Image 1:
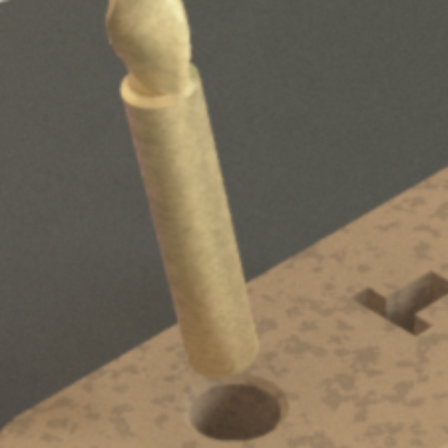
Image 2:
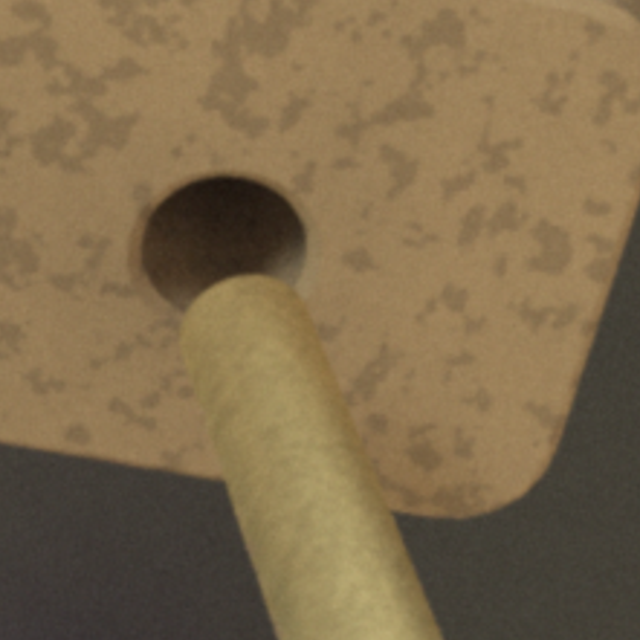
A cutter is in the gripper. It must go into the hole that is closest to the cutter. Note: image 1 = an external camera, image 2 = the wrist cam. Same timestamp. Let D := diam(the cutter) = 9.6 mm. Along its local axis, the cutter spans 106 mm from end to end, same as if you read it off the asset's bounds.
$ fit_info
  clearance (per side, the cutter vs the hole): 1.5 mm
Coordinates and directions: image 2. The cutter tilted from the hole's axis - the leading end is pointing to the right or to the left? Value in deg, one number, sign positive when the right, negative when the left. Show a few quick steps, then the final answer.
Leading end at [242, 324]
30 mm back along its center line: [335, 574]
If it were straight, that would be at [256, 559]
The difference has a component of 78.0 px to the right
At about 15.57 px/mm, that's 78.0 / 15.57 = 5.0 mm
Its back end leans asin(5.0 / 30) = 10° that way, so its leading end points to the left
So: -10
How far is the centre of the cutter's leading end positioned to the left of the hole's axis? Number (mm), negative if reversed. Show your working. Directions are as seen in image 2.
Leading end at [242, 324], hole at [224, 255]
Gap along the axis ≈ 9.0 mm
Pushed straight in, it lands at [238, 264]
Its miss has a component of 13.3 px to the right
Scale that way ≈ 13.36 px/mm
Offset = 13.3 / 13.36 = 1.0 mm
So: -1.0
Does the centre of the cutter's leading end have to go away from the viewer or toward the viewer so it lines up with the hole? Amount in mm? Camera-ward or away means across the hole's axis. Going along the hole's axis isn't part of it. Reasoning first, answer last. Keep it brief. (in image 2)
Image 2: leading end at [242, 324], hole at [224, 255]
Image 1: leading end at [224, 356], hole at [234, 407]
Let g be the gap along the axis, d the offset away from image 2's camera, and s the offset to the right in image 2
s ≈ 1.0 mm
In image 2 it looks 5.1 mm out along the axis: 0.48 g + 0.87 d = 5.1
In image 1 it looks 6.7 mm out along the axis: 0.78 g + 0.33 d - 0.54 s = 6.7
Solving: g = 8.9 mm, d = 1.0 mm
So: Toward, 1.0 mm
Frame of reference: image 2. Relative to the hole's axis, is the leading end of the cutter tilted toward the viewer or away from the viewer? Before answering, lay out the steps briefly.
Leading end at [242, 324]
30 mm back along its center line: [335, 574]
If it were straight, that would be at [256, 559]
The difference has a component of 23.9 px away from the viewer
At about 12.78 px/mm, that's 23.9 / 12.78 = 1.9 mm
Its back end leans asin(1.9 / 30) = 4° that way, so its leading end points toward the viewer
So: Toward
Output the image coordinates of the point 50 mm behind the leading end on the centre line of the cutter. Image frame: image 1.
[155, 62]
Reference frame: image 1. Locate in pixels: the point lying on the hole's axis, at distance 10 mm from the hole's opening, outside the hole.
[233, 348]
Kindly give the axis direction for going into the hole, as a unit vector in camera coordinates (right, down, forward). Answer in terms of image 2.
[-0.11, -0.49, 0.87]
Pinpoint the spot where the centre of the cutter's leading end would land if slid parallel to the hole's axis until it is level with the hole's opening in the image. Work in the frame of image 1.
[225, 409]
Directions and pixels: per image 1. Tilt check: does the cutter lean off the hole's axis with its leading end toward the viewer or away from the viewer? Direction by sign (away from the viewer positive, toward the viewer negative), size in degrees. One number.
+6
